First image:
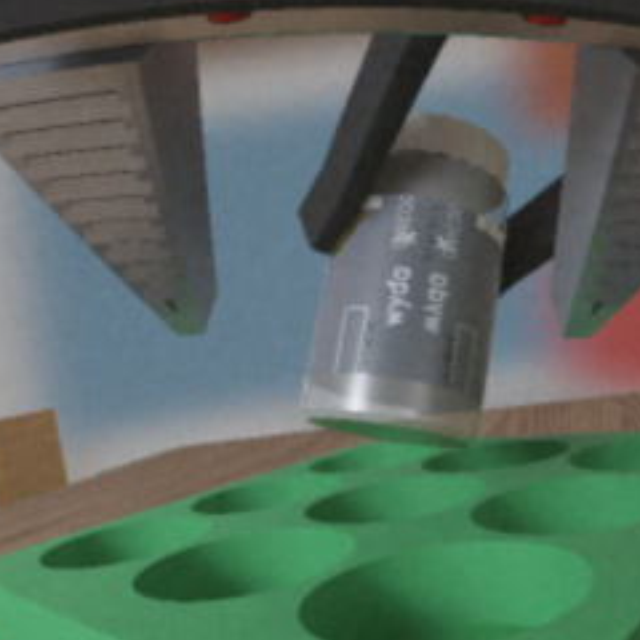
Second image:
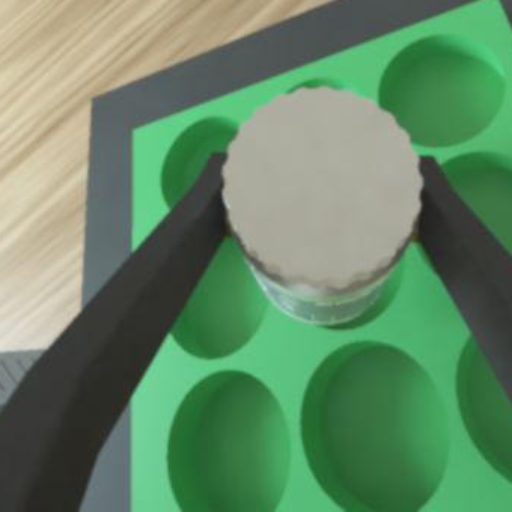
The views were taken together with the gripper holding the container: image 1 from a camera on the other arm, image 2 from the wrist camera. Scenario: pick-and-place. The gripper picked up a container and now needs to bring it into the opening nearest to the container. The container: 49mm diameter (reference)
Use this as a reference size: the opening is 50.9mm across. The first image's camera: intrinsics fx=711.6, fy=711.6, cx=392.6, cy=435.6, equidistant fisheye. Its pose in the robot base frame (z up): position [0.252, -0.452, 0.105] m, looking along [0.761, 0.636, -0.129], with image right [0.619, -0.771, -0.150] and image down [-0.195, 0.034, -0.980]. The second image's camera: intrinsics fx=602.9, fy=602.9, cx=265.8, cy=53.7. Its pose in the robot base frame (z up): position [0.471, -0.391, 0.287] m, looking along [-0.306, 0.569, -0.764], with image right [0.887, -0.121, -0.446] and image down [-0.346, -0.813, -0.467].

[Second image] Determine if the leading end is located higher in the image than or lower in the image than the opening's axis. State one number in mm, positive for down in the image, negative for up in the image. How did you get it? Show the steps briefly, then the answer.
Leading end at (321, 250), opening at (339, 257)
Gap along the axis ≈ 18.1 mm
Pushed straight in, it lands at (339, 260)
Its miss has a component of 2.8 px down in the image
Scale that way ≈ 2.7 px/mm
Offset = 2.8 / 2.7 = 1.0 mm
Final answer: +1.0
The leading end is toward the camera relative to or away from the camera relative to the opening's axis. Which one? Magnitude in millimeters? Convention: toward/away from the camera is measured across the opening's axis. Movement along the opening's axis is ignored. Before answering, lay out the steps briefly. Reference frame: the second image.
The second image: leading end at (321, 250), opening at (339, 257)
The first image: leading end at (387, 433), opening at (394, 497)
Let g be the gap along the axis, d the offset away from the second image's camera, and s the offset downward in the second image
s ≈ 1.0 mm
In the second image it looks 6.6 mm out along the axis: 0.4 g + 0.92 d = 6.6
In the first image it looks 17.4 mm out along the axis: 0.98 g - 0.03 d - 0.21 s = 17.4
Solving: g = 18.0 mm, d = -0.6 mm
Final answer: toward, 0.6 mm
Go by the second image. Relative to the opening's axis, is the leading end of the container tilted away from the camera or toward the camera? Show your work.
Leading end at (321, 250)
50 mm back along its center line: (321, 214)
If it were straight, that would be at (257, 213)
The difference has a component of 50.7 px toward the camera
At about 3.06 px/mm, that's 50.7 / 3.06 = 16.6 mm
Its back end leans asin(16.6 / 50) = 19° that way, so its leading end points away from the camera
Final answer: away
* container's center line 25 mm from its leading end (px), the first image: (401, 344)
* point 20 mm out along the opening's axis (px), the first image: (383, 426)
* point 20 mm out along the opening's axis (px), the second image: (319, 245)
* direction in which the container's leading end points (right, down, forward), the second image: [0.08, 0.49, 0.87]
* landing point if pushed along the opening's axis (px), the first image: (397, 498)
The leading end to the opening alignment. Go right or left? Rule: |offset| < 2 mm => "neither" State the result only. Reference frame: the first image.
neither
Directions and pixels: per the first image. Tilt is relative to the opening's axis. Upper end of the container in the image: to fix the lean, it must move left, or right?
left
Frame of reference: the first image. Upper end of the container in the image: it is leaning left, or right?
right
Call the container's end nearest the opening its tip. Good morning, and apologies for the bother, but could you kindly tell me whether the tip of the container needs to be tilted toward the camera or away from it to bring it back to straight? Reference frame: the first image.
Away
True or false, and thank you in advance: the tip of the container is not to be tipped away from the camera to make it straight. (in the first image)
False
